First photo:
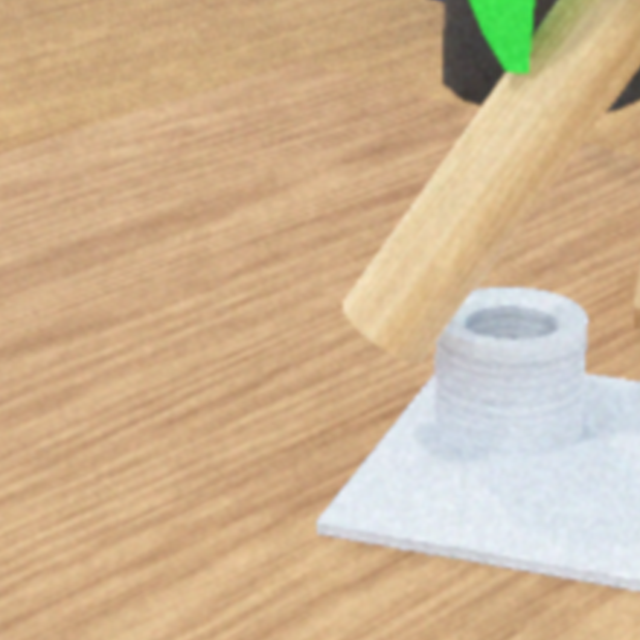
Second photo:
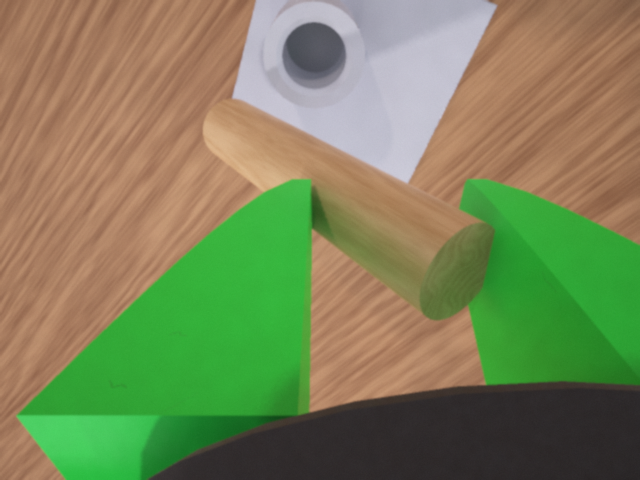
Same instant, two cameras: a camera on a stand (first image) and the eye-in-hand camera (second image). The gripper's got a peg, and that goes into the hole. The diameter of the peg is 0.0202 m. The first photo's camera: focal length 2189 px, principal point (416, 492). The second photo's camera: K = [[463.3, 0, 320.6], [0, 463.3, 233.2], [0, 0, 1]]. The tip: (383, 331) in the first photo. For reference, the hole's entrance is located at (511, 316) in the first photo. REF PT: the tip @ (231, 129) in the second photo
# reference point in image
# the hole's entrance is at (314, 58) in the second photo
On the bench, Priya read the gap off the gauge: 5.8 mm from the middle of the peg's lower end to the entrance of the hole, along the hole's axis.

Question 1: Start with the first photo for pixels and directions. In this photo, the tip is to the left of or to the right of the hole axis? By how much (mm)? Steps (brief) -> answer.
Tip at (383, 331), hole at (511, 316)
Gap along the axis ≈ 5.8 mm
Pushed straight in, it lands at (383, 356)
Its miss has a component of 127.5 px left
Scale that way ≈ 4.72 px/mm
Offset = 127.5 / 4.72 = 27.0 mm
So: Left, 27.0 mm
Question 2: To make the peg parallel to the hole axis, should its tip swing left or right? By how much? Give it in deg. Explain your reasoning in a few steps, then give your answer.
Tip at (383, 331)
50 mm back along its center line: (524, 136)
If it were straight, that would be at (384, 96)
The difference has a component of 140.8 px right
At about 5.08 px/mm, that's 140.8 / 5.08 = 27.7 mm
Its back end leans asin(27.7 / 50) = 34° that way, so its tip points left
So: Right, 34°
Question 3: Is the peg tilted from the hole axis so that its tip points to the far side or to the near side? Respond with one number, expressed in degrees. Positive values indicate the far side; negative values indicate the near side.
-4
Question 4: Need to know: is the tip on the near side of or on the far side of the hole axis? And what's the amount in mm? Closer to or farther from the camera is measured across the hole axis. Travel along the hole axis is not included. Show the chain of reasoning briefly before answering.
The first photo: tip at (383, 331), hole at (511, 316)
The second photo: tip at (231, 129), hole at (314, 58)
Let g be the gap along the axis, d the offset away from the first photo's camera, and s the offset to the right in the first photo
s ≈ -27.0 mm
In the first photo it looks -3.8 mm out along the axis: 0.92 g + 0.39 d + 0.01 s = -3.8
In the second photo it looks 23.9 mm out along the axis: 0.22 g - 0.98 d - 0.04 s = 23.9
Solving: g = 5.5 mm, d = -22.0 mm
So: Near side, 22.0 mm
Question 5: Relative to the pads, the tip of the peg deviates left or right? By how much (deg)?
Left, 34°
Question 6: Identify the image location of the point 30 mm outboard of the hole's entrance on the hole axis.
(516, 185)
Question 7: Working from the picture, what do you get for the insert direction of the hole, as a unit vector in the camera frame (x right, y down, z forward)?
[-0.01, 0.88, 0.47]
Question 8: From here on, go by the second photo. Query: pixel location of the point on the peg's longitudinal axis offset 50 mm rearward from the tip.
(313, 180)
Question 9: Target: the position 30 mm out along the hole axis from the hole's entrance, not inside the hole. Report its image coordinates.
(312, 84)
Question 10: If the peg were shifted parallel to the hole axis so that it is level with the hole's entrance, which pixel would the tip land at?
(234, 123)
